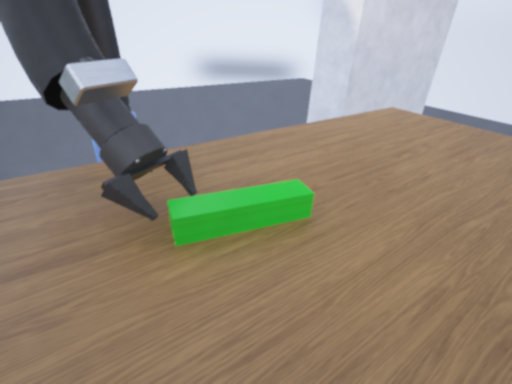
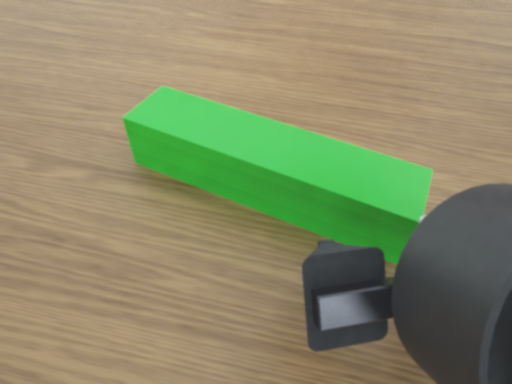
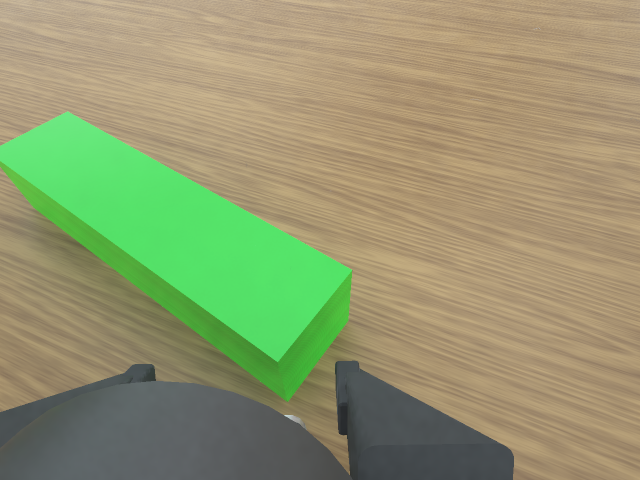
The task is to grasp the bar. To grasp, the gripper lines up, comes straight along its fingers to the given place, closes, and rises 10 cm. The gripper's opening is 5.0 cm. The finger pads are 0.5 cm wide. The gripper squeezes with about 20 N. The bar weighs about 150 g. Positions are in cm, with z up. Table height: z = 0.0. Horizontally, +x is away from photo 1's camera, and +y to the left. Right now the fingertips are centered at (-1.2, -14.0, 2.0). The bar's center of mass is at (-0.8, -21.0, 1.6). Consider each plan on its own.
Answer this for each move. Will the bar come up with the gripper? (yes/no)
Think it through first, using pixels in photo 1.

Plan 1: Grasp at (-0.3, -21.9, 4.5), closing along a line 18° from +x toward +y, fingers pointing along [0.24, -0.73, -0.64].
Open fingertips: (245, 172) and (260, 195)
Their height above the table: 4.5 cm
Way in: clear.
Between the pads: nothing. They close 1.5 cm to the side of it.
Answer: no

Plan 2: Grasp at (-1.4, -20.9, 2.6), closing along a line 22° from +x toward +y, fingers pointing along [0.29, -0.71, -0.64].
Open fingertips: (234, 192) and (250, 217)
Their height above the table: 2.6 cm
Way in: clear.
The fingers overlap it by 1.1 cm from their tips.
Width at the pads: 3.5 cm
Once gripped, the pads press on it head-on.
Weight: about 150 g
Center of mass: (243, 209)
The pads can hold that.
Answer: yes
